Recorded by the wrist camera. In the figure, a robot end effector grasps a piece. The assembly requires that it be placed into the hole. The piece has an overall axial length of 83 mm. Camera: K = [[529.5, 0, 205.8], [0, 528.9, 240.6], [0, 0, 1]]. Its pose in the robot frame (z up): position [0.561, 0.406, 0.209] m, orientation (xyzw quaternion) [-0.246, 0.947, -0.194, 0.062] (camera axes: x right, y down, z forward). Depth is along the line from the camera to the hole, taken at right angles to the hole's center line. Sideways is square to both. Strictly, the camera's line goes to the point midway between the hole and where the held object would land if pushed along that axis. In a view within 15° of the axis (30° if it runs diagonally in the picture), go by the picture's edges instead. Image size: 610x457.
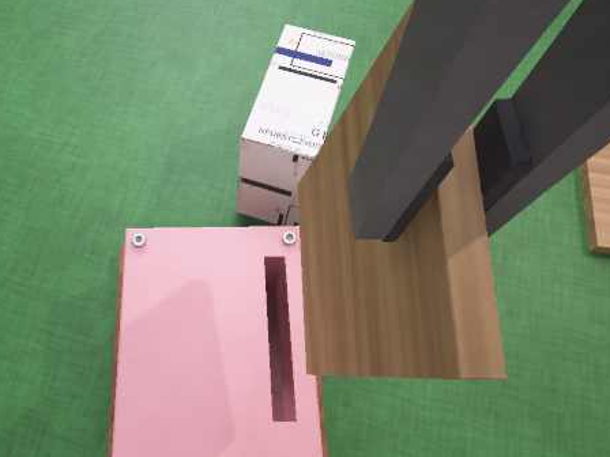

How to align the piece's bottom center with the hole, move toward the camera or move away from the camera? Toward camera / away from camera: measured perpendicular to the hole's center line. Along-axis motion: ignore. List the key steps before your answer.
Bottom at [311, 275], hole at [279, 333]
Gap along the axis ≈ 33.9 mm
Pushed straight in, it lands at [296, 309]
Its miss has a component of 29.5 px away from the camera
Scale that way ≈ 2.8 px/mm
Offset = 29.5 / 2.8 = 10.5 mm
Final answer: Toward
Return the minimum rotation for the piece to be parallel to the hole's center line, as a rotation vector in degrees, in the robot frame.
[7, 8, 0]
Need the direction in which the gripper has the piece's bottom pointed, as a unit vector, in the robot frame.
[0.14, -0.11, -0.98]
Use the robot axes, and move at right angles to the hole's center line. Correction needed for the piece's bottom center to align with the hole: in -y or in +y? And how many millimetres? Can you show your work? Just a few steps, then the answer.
Move right ≈ -1.6 mm, along [-1.00, -0.04, 0.00]
Move away from the camera ≈ -10.5 mm, along [0.04, -1.00, 0.00]
y: -1.6 × -0.04 + -10.5 × -1.0 = 10.6 mm
Final answer: 10.6 mm +y
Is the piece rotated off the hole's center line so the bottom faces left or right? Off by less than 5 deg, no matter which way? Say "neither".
Left
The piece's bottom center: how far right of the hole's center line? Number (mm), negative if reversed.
1.6
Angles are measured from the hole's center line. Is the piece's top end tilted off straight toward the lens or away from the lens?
Toward the lens, 7 degrees.
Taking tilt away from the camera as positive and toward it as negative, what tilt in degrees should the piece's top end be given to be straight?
+7°
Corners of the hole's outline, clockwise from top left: [263, 256], [285, 256], [296, 421], [272, 421]
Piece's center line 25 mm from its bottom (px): [336, 257]
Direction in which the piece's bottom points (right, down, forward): [-0.05, 0.24, 0.97]
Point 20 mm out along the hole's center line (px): [286, 318]
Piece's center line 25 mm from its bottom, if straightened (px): [328, 241]
